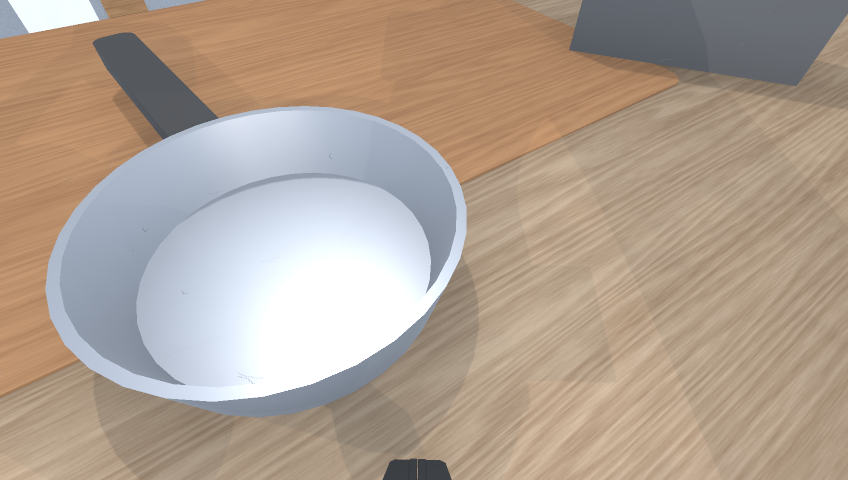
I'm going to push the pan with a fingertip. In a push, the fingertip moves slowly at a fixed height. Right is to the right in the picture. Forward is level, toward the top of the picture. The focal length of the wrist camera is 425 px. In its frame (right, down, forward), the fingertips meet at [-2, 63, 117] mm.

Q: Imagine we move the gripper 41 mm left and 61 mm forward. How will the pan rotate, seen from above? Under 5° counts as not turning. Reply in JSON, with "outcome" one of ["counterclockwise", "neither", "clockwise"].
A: {"outcome": "neither"}

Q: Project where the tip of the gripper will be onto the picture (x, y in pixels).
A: [310, 286]

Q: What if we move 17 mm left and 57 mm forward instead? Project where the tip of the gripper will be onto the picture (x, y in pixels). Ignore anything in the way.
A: [373, 295]

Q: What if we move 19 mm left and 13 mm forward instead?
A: [354, 419]

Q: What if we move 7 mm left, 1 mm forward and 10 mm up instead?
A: [391, 451]
